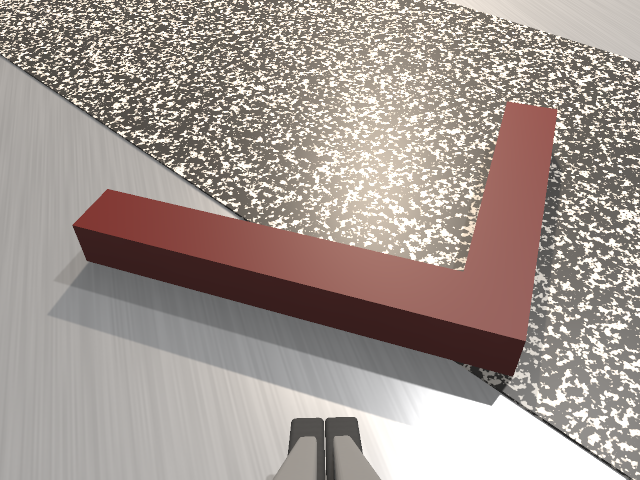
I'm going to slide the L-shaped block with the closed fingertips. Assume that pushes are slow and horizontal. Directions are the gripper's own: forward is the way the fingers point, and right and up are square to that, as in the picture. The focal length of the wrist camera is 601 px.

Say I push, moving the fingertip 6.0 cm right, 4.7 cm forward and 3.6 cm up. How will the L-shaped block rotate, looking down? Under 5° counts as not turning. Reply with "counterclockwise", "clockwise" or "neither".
counterclockwise

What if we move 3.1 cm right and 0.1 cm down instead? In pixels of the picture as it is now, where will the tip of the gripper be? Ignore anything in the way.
[451, 438]
